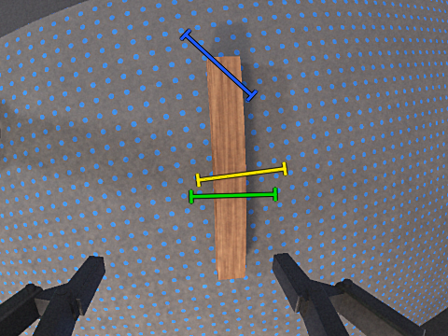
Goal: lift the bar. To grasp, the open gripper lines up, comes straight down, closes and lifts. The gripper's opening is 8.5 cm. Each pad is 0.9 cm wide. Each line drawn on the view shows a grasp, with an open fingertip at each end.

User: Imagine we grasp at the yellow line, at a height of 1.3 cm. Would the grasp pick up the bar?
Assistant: Yes.
